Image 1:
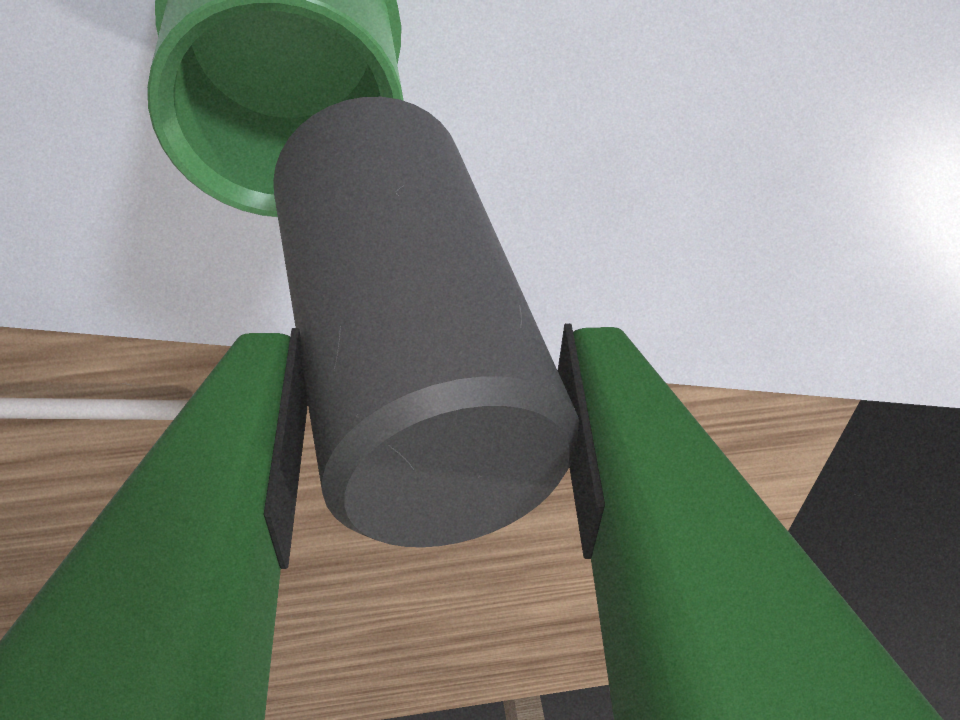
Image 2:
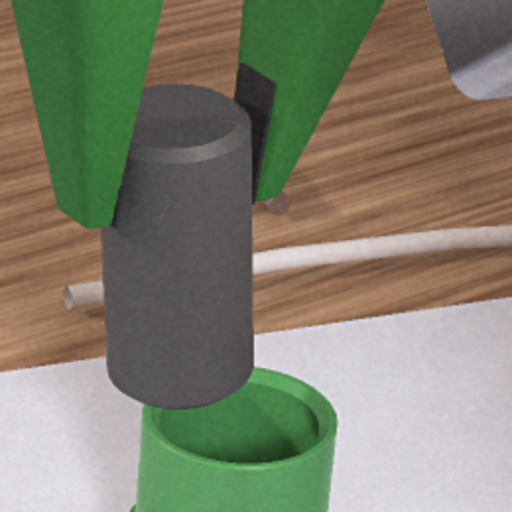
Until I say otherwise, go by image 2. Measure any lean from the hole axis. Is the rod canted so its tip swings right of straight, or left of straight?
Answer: Right
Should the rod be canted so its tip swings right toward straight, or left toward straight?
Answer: Left
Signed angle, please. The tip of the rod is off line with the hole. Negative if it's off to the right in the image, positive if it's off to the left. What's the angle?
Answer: -5°
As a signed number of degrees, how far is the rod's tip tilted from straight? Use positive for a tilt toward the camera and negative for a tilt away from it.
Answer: -4°
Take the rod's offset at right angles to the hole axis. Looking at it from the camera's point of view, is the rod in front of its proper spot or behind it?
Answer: front
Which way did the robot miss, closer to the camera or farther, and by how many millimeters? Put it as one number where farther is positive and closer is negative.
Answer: -4.8 mm
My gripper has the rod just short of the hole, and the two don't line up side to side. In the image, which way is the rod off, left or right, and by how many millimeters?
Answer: Left, 12.4 mm
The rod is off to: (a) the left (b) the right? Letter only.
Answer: a
